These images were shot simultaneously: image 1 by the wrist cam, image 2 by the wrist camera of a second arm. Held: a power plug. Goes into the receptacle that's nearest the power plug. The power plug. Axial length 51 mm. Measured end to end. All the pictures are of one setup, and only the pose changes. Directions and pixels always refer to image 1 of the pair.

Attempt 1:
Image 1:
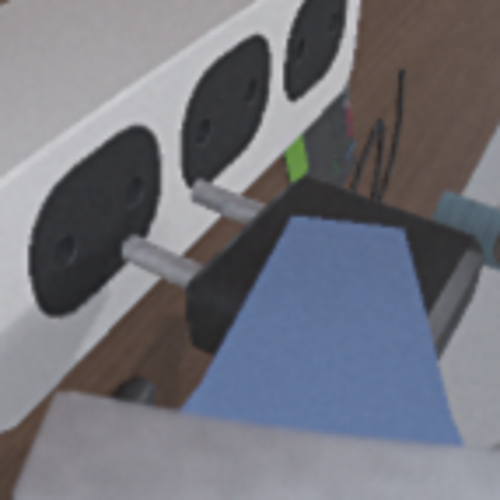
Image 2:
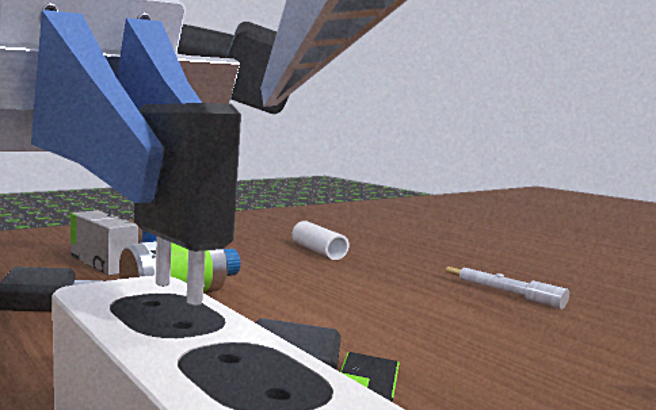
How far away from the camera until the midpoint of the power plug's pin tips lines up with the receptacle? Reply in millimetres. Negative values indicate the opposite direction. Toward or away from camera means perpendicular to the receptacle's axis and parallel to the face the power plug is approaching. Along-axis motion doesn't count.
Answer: -5

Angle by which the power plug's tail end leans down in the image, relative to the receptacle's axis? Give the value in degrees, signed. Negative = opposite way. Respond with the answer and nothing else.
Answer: 1

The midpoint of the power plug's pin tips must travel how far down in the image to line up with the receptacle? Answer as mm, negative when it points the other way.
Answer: 5

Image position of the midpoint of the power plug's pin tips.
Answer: x=163, y=217

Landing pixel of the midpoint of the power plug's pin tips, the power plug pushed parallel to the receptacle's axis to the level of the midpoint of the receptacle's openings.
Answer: x=124, y=201

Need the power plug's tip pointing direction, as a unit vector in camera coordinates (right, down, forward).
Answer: [-0.89, -0.31, 0.35]

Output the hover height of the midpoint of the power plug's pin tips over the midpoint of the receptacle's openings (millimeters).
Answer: 8 mm

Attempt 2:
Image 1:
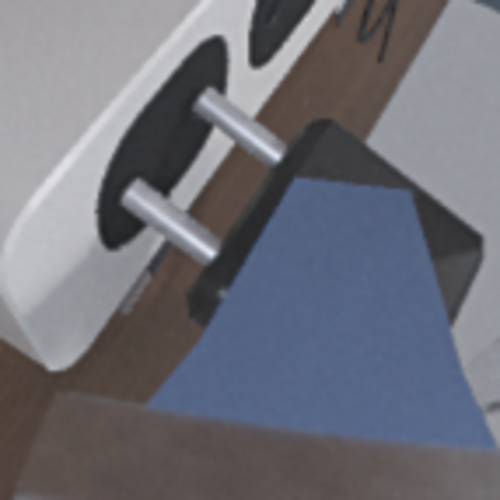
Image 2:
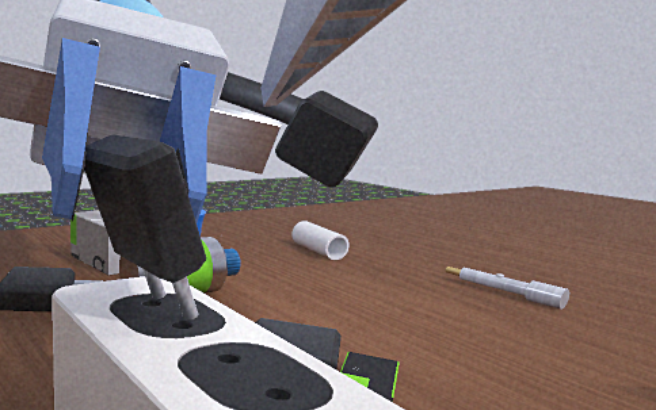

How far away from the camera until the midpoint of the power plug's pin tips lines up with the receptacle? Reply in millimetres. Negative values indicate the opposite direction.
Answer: 4

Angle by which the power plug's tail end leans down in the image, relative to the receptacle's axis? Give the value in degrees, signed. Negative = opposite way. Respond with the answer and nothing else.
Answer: 10

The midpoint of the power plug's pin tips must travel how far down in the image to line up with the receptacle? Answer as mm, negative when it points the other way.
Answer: 0

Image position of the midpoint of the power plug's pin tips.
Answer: x=163, y=140

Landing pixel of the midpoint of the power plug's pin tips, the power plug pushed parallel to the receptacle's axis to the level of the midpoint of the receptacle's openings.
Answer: x=159, y=138

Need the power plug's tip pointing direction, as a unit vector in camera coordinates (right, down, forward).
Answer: [-0.79, -0.60, -0.13]

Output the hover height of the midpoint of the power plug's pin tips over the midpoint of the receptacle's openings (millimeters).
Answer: 1 mm

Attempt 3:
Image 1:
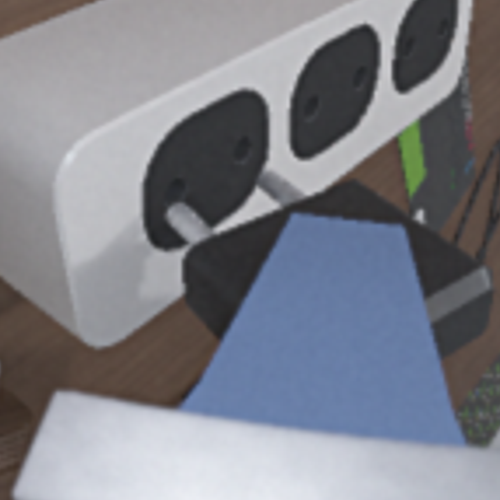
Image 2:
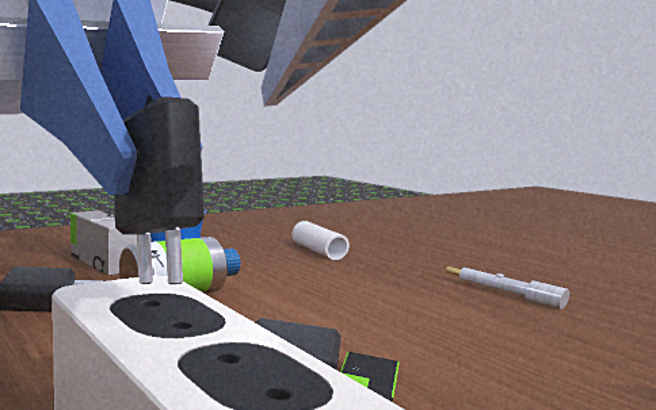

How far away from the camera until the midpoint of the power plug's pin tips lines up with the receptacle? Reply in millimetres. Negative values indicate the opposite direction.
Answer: 4

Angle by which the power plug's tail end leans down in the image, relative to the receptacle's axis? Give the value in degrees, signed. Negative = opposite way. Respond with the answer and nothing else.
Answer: 9

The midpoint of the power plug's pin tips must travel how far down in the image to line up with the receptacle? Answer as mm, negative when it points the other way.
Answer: -3

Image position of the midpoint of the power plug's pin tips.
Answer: x=221, y=195

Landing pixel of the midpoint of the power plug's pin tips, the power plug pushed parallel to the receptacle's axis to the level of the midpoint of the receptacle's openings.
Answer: x=192, y=180

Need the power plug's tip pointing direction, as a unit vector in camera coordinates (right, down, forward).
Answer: [-0.61, -0.41, 0.68]

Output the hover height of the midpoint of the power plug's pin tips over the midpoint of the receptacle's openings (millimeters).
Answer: 7 mm

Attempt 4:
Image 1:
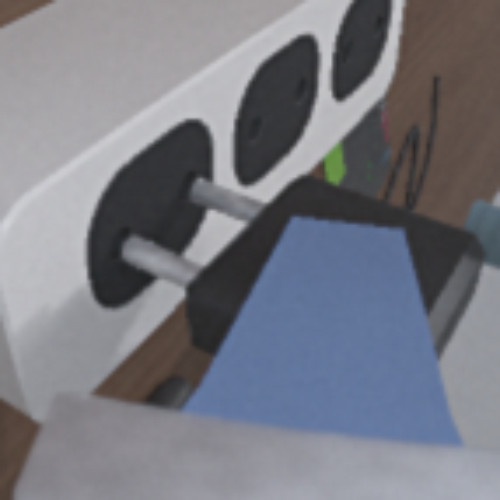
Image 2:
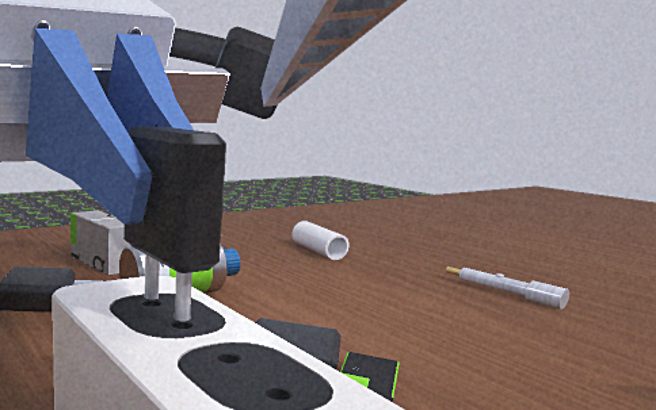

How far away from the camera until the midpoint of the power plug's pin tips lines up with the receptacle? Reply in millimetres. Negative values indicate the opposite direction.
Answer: 0

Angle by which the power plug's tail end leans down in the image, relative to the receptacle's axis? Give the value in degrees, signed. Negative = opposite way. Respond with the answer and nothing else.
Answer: 0

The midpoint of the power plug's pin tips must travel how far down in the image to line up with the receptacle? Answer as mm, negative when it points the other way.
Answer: 0

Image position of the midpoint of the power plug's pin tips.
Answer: x=163, y=217

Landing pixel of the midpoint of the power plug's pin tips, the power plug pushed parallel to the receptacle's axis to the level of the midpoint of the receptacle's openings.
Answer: x=156, y=214

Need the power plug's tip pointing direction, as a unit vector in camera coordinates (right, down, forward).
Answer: [-0.89, -0.31, 0.35]

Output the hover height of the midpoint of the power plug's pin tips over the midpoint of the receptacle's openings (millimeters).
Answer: 1 mm
